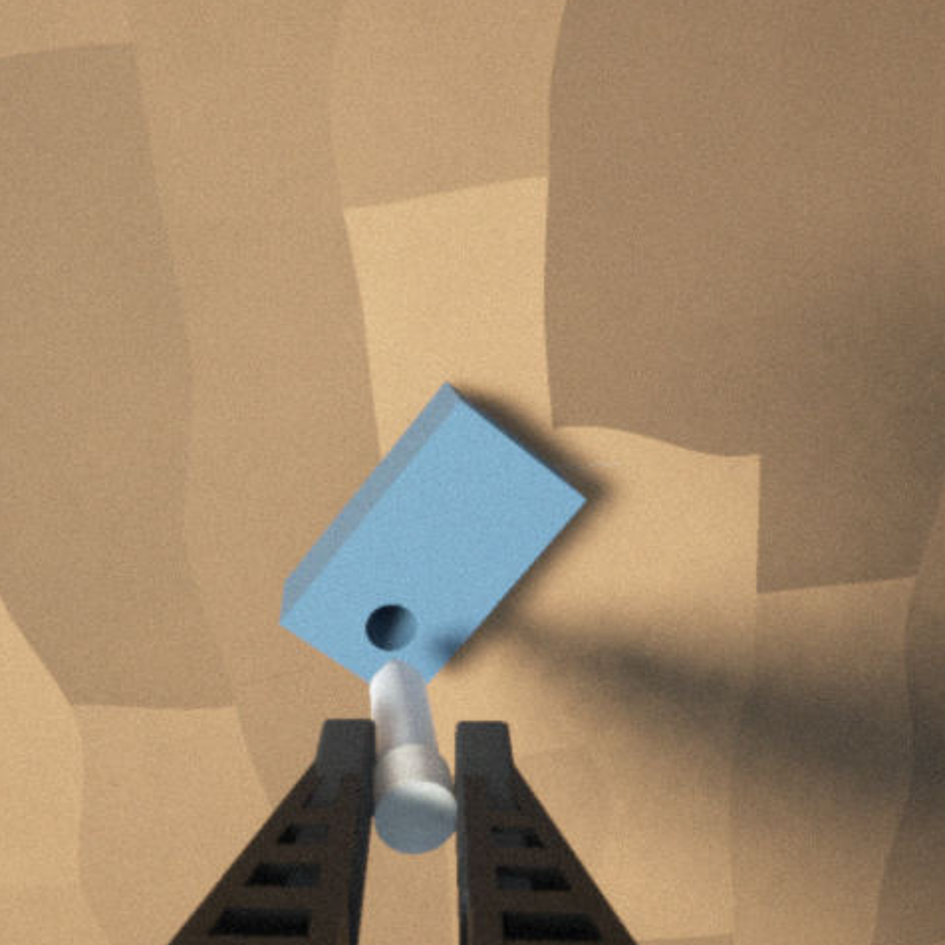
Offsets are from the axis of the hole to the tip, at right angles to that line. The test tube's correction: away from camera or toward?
Toward the camera.

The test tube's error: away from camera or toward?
Away from the camera.

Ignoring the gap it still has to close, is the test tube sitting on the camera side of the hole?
No
